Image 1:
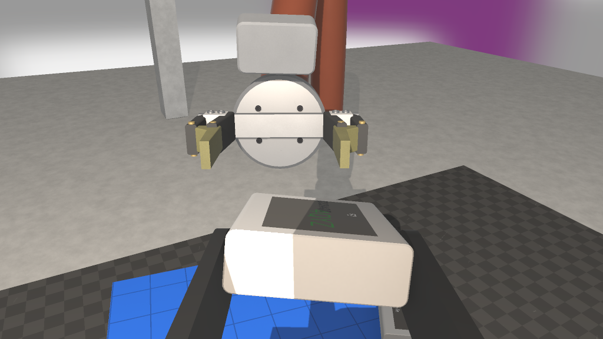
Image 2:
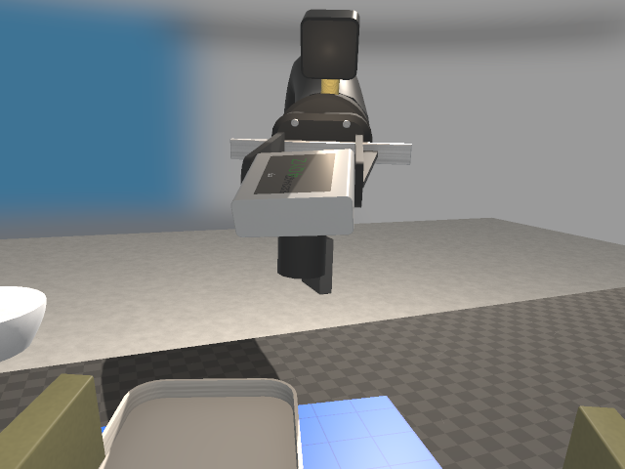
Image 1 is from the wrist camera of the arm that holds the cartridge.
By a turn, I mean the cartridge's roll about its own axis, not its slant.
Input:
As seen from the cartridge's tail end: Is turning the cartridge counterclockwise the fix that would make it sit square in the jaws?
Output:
Yes
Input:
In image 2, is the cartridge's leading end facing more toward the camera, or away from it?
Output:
Toward
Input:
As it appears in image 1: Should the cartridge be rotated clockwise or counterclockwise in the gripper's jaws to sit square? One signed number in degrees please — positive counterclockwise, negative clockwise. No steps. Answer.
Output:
5
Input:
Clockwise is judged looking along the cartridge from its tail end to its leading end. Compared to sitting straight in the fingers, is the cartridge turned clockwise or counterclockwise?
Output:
Clockwise
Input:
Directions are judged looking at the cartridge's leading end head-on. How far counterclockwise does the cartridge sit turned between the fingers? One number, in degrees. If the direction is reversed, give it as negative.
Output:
5
